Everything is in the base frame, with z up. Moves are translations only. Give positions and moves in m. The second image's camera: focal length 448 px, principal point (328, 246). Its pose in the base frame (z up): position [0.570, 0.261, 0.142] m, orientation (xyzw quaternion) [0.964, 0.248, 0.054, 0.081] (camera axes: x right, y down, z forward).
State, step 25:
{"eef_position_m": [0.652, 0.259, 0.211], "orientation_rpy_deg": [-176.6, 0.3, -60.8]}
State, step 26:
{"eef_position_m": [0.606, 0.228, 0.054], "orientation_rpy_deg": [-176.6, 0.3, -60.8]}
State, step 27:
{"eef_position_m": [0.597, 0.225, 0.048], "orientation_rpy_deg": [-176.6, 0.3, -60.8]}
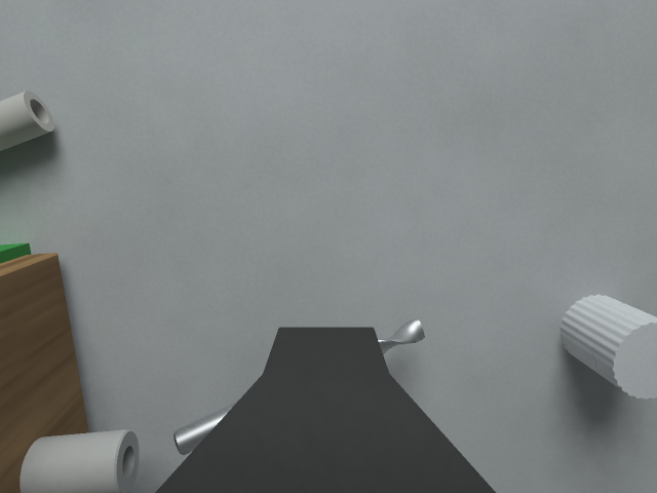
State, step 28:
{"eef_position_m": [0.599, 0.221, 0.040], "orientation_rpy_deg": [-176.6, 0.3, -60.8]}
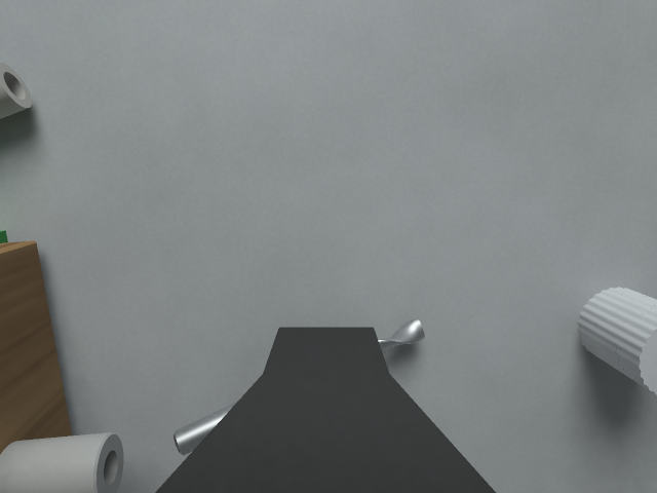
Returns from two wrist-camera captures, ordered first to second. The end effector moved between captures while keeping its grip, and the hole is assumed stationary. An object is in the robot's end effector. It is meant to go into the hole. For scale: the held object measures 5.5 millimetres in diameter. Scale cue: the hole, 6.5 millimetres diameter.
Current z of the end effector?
0.040 m
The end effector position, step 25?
[0.652, 0.259, 0.211]
